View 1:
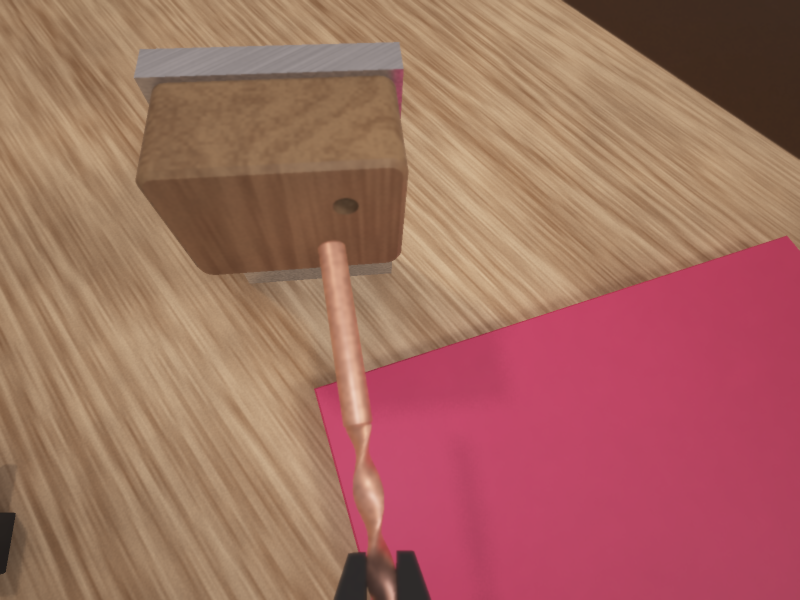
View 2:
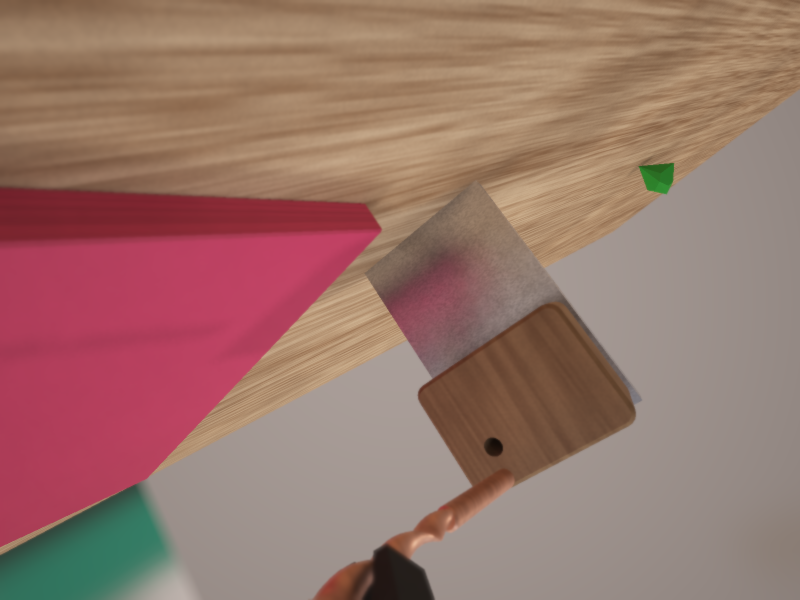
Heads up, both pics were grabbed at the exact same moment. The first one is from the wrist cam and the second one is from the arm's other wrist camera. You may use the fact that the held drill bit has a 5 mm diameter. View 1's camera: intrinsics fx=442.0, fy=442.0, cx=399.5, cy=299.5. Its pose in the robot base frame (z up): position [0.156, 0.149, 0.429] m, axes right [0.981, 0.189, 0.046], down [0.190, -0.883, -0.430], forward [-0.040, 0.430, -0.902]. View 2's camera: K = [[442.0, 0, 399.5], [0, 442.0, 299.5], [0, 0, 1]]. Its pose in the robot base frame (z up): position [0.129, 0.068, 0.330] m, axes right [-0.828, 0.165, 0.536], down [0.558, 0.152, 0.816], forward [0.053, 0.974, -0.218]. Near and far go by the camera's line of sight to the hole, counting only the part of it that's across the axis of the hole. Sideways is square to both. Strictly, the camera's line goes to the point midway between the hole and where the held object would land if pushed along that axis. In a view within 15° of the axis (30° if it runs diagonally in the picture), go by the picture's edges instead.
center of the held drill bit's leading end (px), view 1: [331, 244]
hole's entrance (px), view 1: [345, 206]
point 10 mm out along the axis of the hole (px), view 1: [348, 246]
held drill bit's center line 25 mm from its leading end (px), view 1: [351, 378]
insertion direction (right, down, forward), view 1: [-0.11, -0.90, 0.42]
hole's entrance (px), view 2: [493, 447]
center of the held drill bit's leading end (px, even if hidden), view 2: [505, 478]
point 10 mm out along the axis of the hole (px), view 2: [485, 459]
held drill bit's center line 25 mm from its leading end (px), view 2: [464, 507]
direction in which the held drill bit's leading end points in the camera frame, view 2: [0.55, 0.09, 0.83]
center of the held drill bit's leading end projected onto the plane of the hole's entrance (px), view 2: [514, 460]
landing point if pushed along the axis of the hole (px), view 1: [328, 189]
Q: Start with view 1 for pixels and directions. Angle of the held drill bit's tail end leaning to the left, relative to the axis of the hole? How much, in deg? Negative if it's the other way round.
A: -5
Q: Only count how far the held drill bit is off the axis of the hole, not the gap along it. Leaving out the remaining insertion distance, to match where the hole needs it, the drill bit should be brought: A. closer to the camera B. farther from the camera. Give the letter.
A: B
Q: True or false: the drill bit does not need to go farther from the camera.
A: False
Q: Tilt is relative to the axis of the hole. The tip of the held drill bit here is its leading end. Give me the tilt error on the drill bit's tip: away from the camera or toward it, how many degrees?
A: Toward the camera, 11°
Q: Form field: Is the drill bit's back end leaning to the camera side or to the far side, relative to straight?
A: The back end leans 11° to the far side.
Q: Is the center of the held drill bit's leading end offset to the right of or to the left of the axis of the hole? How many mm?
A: left, 3 mm
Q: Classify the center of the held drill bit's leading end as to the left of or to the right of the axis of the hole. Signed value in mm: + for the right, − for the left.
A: -3
